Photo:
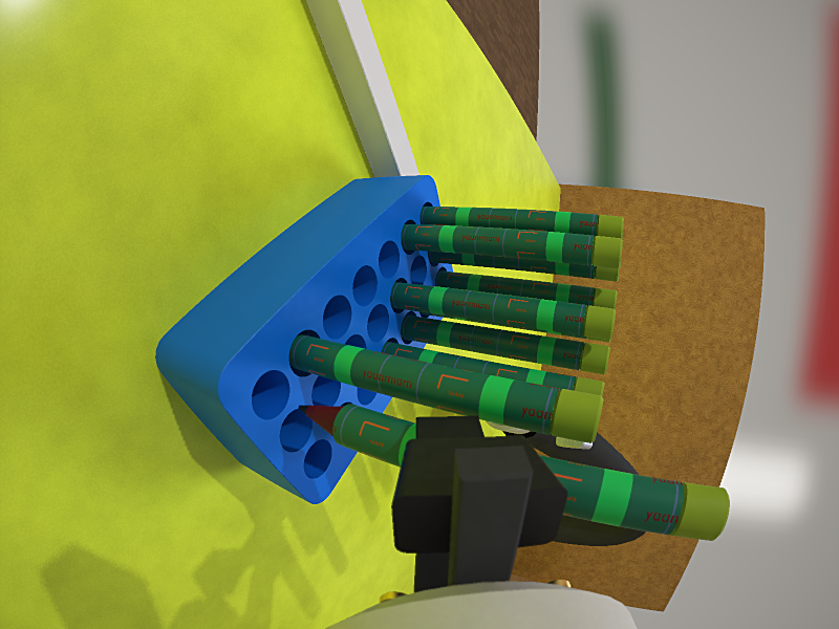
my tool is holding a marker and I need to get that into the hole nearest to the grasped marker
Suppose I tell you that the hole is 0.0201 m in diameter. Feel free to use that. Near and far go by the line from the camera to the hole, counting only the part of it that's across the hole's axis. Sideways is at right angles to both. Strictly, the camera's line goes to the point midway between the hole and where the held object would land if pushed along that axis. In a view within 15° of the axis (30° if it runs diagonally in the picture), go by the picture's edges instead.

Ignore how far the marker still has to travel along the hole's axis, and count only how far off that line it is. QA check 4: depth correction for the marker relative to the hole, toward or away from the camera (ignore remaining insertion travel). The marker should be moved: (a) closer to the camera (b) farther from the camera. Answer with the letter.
a

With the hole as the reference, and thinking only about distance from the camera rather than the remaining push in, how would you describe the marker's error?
Further from the camera than the target

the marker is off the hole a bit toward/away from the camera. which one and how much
away, 1.5 mm
